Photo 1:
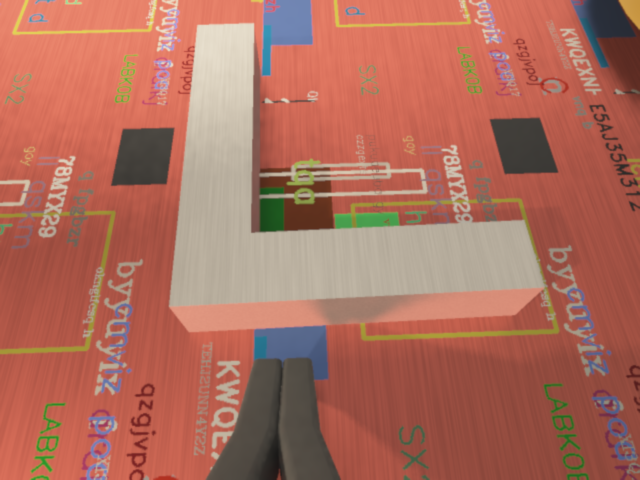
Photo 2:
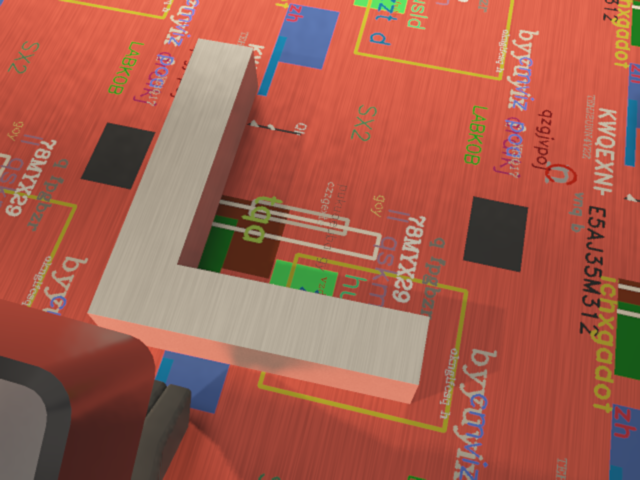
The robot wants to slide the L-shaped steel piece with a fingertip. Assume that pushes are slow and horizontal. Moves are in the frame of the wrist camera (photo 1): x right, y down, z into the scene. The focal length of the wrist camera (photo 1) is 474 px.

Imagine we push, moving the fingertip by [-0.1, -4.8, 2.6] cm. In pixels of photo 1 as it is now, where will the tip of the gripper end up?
[287, 230]

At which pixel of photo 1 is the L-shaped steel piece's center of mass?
[287, 205]

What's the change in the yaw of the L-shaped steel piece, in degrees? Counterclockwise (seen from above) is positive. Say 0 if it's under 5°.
0
